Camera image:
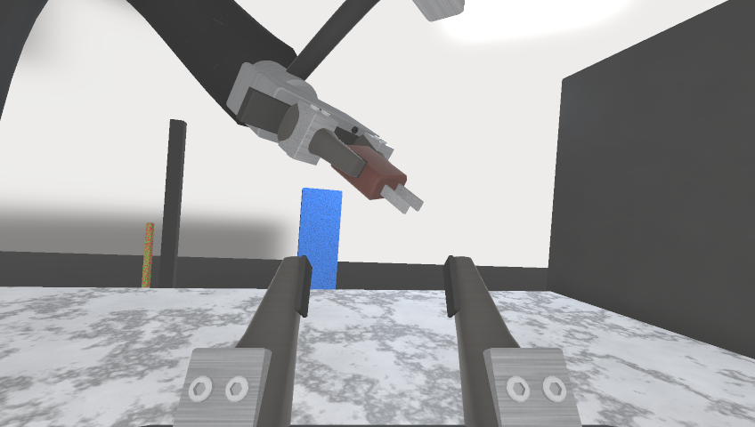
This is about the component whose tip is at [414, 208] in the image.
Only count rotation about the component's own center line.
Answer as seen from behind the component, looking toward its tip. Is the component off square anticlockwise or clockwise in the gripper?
Clockwise
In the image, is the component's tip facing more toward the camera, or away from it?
Toward
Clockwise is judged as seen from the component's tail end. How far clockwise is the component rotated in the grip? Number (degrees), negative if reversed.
12.1
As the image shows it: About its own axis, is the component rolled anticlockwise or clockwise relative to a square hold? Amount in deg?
Anticlockwise, 12.1 degrees
